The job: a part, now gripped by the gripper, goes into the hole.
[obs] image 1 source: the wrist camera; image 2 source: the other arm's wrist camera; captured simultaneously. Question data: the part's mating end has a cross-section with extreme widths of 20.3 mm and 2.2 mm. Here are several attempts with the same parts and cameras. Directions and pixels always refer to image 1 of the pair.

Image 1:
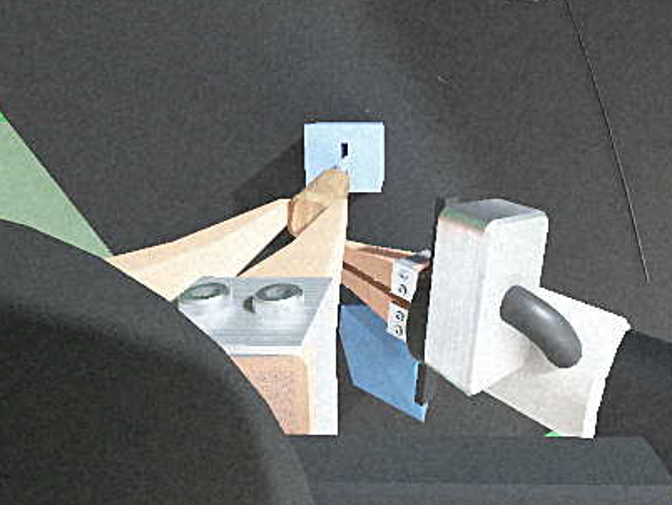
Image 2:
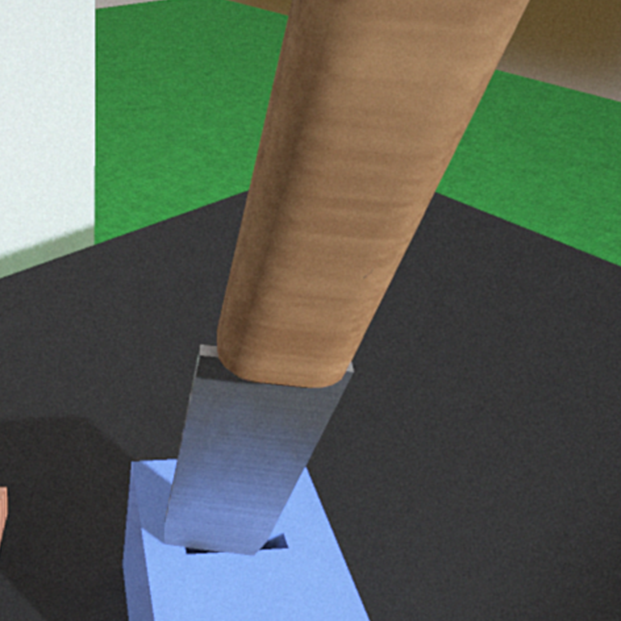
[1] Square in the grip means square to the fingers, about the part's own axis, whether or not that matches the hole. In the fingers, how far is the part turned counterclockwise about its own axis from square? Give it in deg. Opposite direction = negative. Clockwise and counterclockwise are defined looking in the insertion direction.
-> -12

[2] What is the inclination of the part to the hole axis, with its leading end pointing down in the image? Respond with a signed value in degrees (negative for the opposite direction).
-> 0

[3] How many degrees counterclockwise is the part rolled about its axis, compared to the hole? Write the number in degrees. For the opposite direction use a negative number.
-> -12

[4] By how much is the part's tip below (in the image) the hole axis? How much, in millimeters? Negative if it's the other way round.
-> +6

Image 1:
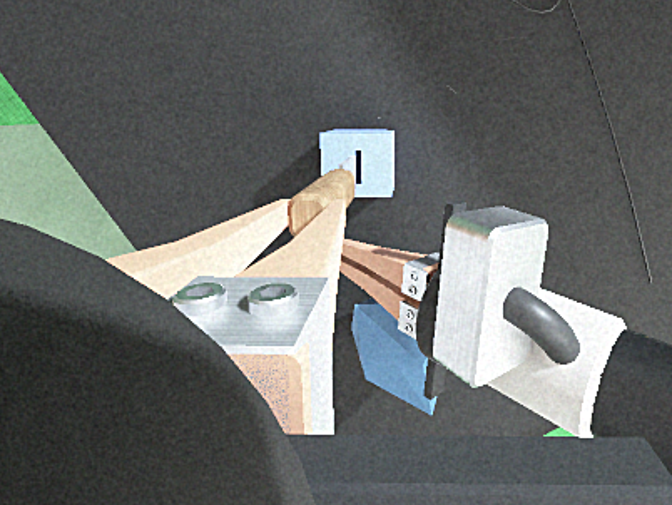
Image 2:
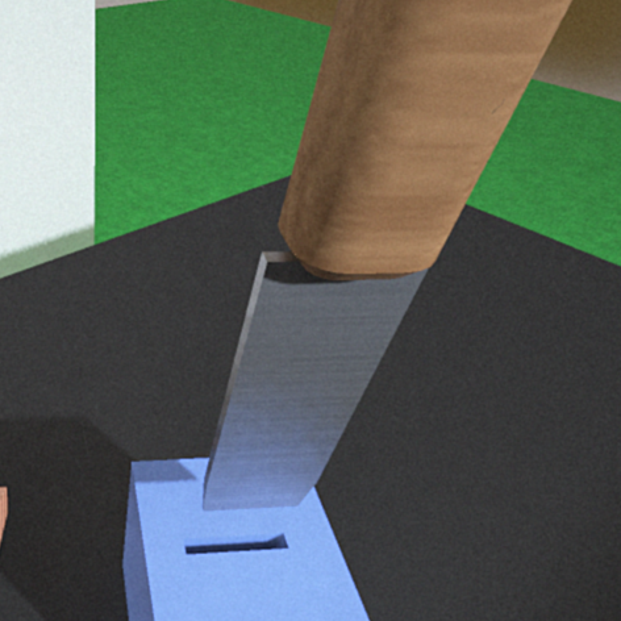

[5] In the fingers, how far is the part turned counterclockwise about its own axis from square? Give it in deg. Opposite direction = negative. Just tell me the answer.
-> 0

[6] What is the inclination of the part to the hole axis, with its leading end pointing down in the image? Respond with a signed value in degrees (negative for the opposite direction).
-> 0

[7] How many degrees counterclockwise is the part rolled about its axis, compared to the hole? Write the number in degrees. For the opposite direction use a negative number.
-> 0

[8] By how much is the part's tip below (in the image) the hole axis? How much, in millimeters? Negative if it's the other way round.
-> 0

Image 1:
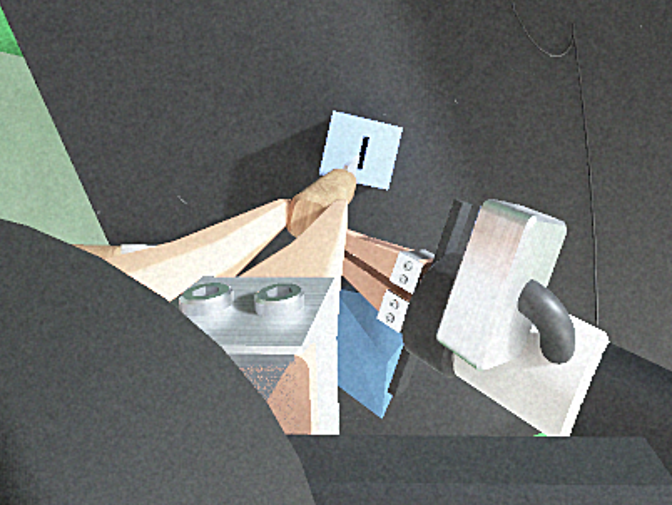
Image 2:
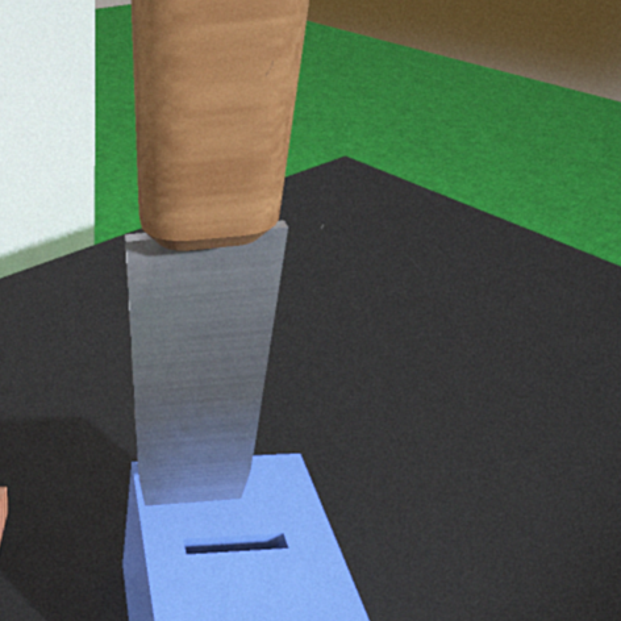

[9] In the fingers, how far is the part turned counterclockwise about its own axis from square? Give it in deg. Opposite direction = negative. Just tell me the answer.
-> -16

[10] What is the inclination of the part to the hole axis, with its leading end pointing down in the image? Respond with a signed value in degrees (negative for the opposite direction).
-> -4

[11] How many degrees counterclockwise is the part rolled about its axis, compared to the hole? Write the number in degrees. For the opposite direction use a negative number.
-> -3

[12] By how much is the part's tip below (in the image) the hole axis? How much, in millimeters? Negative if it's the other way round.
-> +10
